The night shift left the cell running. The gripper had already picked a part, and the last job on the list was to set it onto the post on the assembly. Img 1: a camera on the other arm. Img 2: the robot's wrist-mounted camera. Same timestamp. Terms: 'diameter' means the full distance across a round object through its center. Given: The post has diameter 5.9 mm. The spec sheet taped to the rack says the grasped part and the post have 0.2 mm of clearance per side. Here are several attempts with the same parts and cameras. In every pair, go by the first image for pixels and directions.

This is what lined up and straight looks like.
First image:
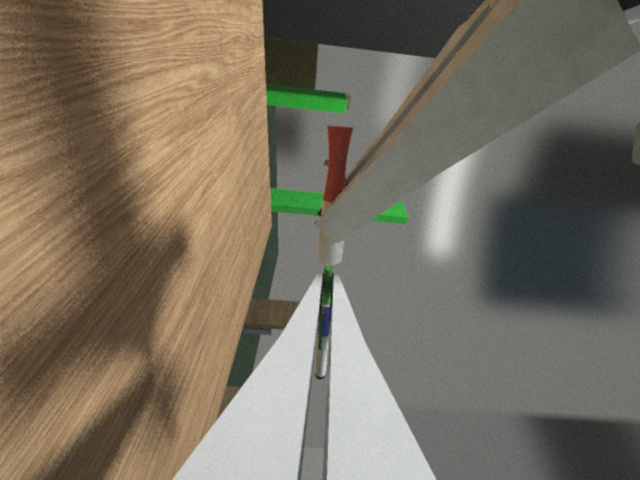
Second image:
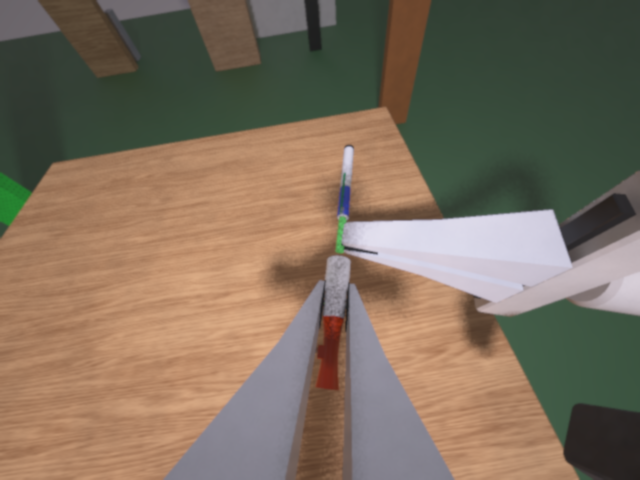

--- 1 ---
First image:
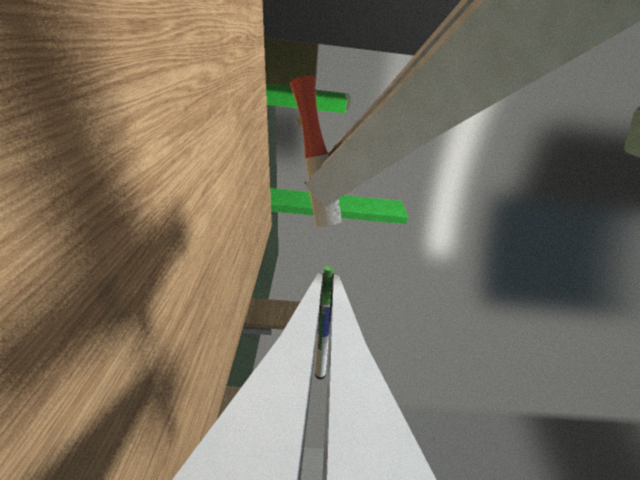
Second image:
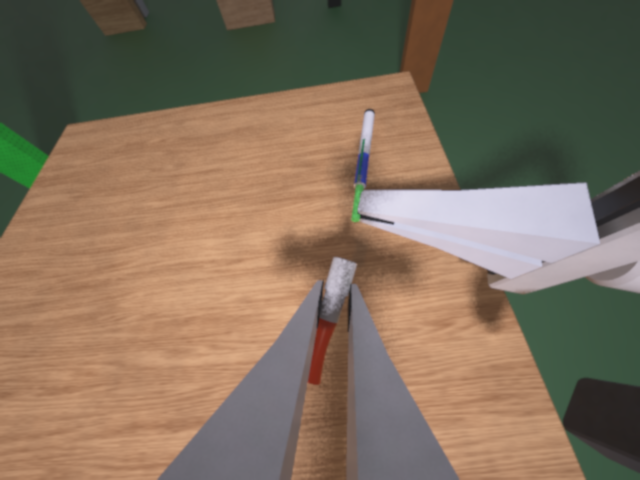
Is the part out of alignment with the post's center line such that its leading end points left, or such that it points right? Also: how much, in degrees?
14° right
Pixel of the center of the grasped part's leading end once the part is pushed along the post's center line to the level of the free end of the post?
x=325, y=265

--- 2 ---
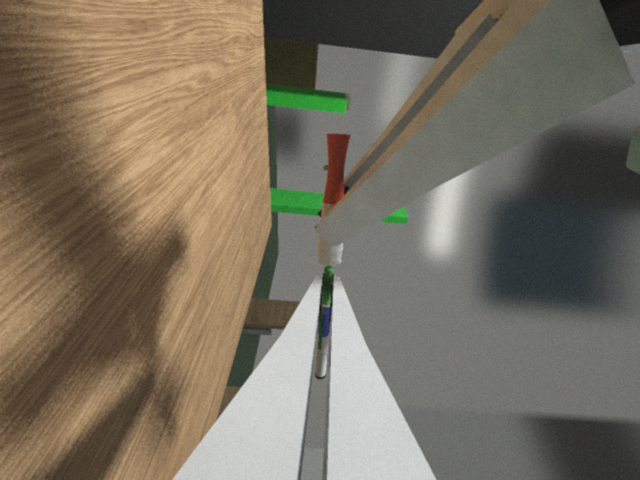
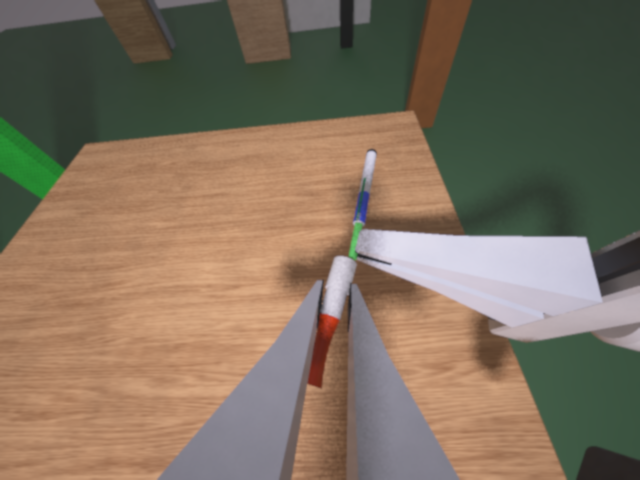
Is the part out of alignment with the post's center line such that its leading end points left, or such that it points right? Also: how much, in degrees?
0°
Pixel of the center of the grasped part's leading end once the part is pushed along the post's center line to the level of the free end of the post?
x=328, y=264

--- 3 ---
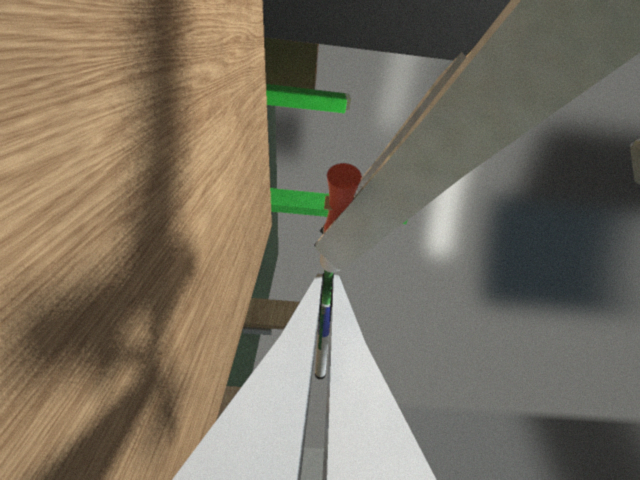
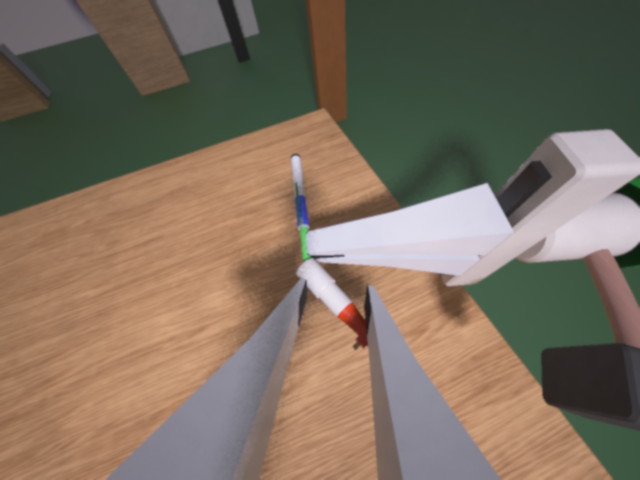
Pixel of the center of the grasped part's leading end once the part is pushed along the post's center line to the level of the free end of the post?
x=331, y=266

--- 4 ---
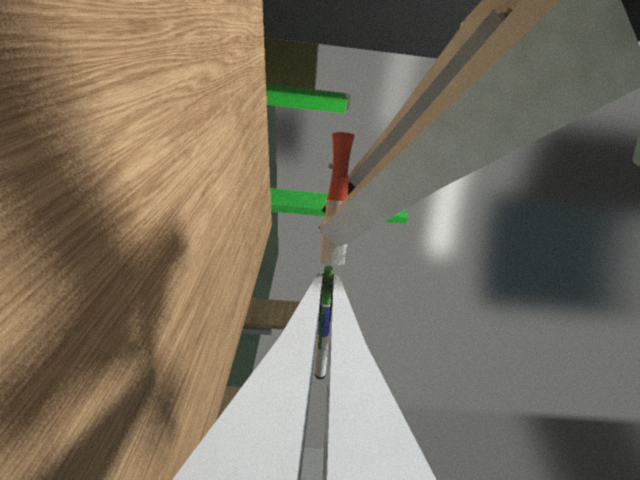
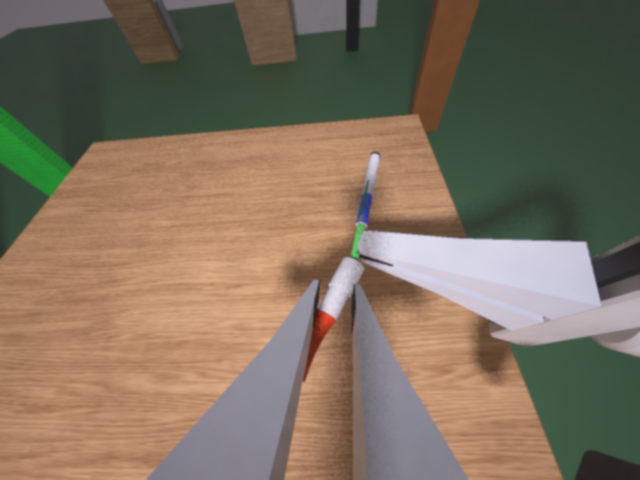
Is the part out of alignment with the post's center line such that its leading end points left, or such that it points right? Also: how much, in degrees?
0°
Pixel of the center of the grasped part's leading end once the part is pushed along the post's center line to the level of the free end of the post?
x=331, y=268
